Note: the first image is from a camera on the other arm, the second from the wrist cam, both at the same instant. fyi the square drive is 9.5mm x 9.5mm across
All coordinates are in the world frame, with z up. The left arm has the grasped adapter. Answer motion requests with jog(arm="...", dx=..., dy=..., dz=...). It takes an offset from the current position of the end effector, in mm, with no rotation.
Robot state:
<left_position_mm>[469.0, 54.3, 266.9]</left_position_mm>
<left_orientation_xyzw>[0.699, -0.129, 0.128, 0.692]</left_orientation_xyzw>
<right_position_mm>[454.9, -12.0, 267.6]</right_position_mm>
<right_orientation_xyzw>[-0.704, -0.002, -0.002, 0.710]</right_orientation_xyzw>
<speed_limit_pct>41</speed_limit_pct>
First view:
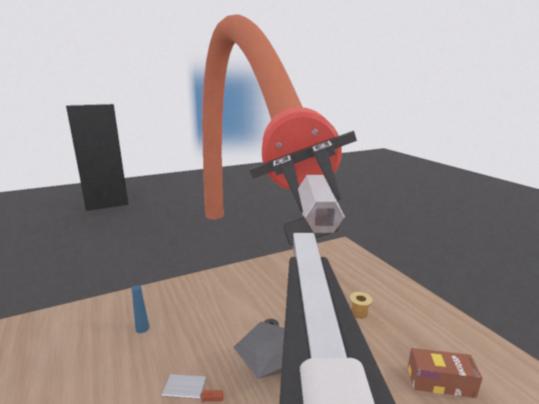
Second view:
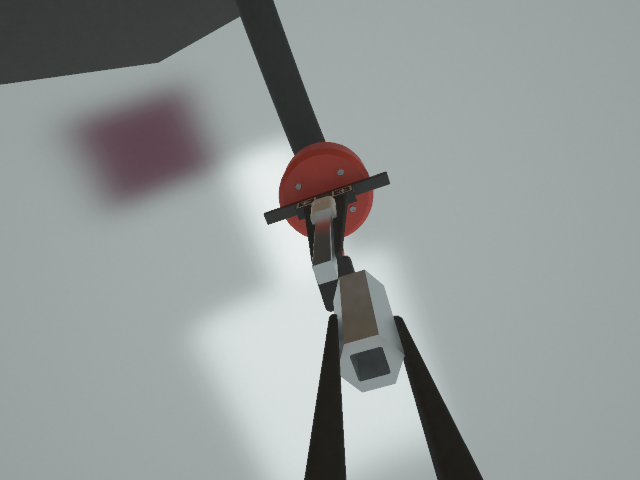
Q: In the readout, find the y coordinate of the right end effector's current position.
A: -12.0
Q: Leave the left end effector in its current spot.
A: jog(arm="left", dx=0.0, dy=0.0, dz=0.0)
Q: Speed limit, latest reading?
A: 41%
